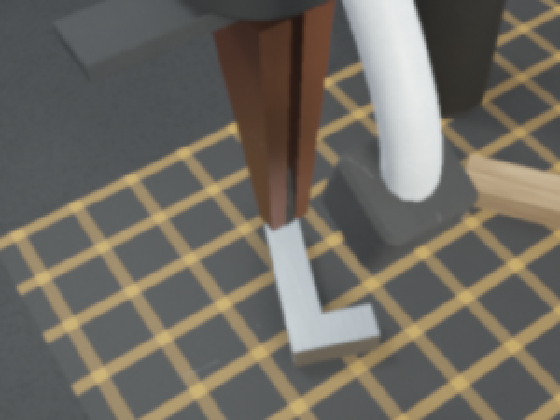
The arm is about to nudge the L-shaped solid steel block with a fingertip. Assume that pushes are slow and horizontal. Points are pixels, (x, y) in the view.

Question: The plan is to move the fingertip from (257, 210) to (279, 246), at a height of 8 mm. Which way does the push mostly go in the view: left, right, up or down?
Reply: down

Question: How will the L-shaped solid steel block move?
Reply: It slides along with almost no turn.
